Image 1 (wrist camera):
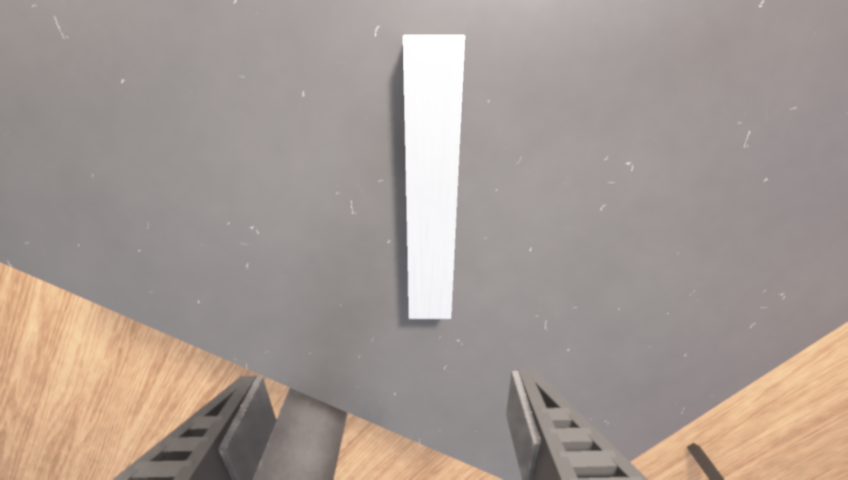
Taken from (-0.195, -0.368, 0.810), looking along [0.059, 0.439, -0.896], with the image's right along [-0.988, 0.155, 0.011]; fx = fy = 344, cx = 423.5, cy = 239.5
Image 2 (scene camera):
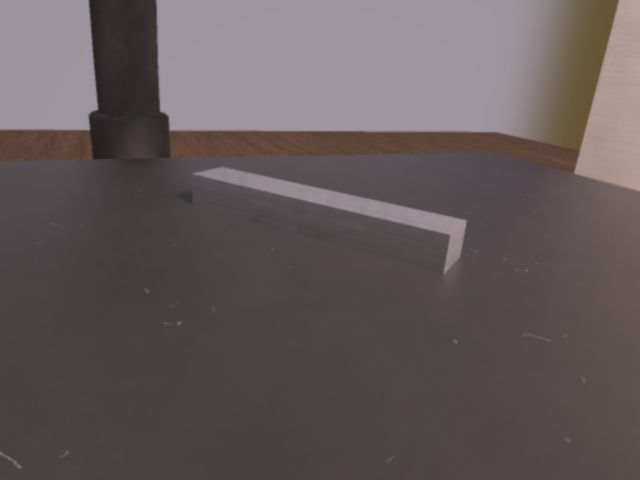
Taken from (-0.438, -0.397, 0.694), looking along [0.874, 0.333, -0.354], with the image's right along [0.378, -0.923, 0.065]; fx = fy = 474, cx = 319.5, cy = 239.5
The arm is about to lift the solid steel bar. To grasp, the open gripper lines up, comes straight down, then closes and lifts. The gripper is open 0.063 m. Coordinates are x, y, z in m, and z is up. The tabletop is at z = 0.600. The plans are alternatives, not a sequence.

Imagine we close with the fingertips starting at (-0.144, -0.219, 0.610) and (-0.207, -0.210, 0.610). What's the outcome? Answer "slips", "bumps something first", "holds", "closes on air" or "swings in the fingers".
swings in the fingers

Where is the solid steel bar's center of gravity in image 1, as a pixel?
(431, 197)

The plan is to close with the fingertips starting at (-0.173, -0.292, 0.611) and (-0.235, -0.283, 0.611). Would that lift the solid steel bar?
Yes.

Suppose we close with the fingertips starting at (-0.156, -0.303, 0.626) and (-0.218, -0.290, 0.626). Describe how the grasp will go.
The fingers miss it, and close on air.

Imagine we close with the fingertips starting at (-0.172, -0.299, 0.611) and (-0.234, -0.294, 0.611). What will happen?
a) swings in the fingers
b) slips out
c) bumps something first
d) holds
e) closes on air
d
